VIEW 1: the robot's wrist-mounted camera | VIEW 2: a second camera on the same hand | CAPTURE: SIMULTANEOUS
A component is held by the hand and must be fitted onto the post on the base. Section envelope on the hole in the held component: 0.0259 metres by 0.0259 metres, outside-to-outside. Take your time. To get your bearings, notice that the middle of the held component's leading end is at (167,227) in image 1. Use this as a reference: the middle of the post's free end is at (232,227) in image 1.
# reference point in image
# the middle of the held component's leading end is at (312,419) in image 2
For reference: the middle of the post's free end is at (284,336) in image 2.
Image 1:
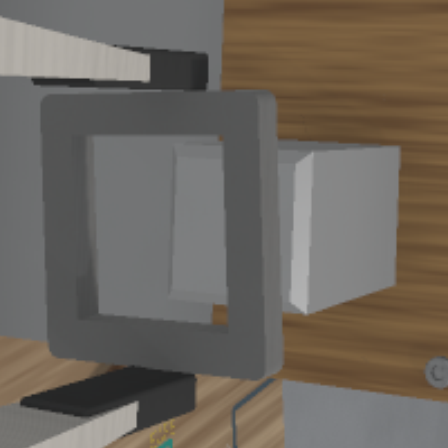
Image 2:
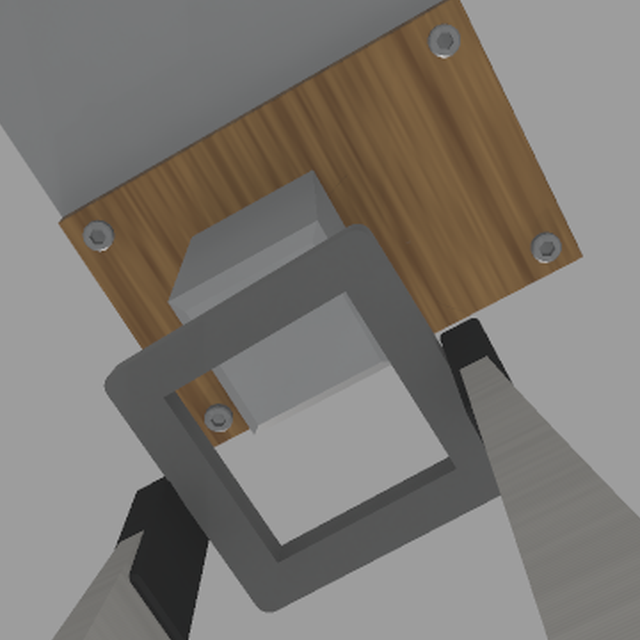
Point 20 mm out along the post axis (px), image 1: (162,239)
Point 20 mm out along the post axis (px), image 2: (283,393)
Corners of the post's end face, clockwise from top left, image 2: (185,311), (312,242), (381,361), (258,425)
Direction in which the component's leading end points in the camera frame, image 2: [0.06, -0.27, 0.96]
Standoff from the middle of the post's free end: 24.1 mm
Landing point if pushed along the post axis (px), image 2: (309,348)
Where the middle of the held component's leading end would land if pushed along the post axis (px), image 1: (251,214)

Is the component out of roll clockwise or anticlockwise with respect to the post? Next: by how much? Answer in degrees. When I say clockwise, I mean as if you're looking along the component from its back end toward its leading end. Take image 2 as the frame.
Anticlockwise, 3°

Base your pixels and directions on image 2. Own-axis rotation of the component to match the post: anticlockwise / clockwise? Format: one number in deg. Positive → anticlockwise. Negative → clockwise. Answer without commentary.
-3

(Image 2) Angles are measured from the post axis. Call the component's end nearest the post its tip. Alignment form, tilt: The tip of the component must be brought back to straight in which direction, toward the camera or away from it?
The tip must be brought back 4° toward the camera.

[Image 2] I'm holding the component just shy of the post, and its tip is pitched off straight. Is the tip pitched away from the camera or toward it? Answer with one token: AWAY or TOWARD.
AWAY

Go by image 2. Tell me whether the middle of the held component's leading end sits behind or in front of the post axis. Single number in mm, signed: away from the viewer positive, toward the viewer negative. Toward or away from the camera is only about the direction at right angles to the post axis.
1.8

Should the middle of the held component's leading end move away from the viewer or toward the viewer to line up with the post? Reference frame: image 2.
Toward

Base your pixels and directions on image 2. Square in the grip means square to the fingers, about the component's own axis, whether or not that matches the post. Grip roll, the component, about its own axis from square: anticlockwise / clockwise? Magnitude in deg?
Anticlockwise, 3°

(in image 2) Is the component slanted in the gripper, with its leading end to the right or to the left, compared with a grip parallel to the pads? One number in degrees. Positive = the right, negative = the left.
3

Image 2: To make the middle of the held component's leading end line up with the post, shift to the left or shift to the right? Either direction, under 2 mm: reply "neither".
Left

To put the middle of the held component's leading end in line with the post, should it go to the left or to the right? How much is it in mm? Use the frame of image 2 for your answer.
Left, 3.8 mm

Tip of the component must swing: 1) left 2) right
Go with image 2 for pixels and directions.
1

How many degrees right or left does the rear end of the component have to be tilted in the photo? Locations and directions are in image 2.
5° right.
